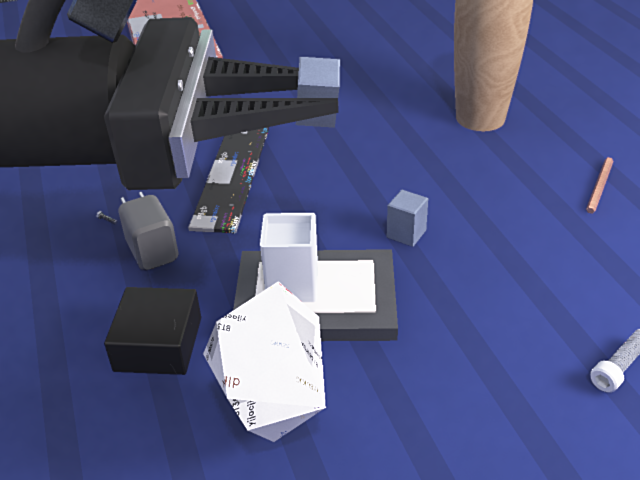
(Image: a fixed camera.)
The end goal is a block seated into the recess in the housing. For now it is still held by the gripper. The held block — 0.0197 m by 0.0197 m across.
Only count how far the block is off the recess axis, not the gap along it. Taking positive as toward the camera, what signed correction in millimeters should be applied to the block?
-1.8 mm
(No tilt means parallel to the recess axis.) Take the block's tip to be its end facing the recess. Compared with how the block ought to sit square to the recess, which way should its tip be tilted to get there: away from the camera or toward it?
Toward it
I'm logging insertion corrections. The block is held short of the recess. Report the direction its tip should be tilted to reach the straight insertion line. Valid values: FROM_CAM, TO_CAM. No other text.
TO_CAM
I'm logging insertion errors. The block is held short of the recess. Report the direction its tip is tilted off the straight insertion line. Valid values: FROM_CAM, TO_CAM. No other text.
FROM_CAM
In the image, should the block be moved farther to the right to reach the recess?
No
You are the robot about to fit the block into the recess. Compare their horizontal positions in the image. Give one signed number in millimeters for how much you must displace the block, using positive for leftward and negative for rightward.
+18.5 mm
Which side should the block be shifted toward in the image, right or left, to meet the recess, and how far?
Left, 18.5 mm
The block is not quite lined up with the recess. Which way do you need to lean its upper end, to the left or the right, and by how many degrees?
To the left, 5°
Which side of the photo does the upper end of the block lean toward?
The right.
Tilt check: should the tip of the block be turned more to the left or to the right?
right
